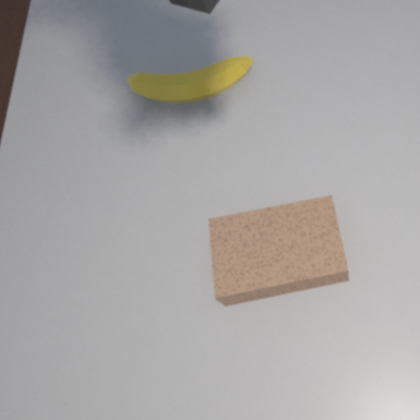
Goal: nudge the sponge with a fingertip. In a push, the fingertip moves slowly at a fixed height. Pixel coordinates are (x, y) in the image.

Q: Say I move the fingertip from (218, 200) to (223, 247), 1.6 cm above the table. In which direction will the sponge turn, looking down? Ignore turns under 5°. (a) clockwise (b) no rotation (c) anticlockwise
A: c
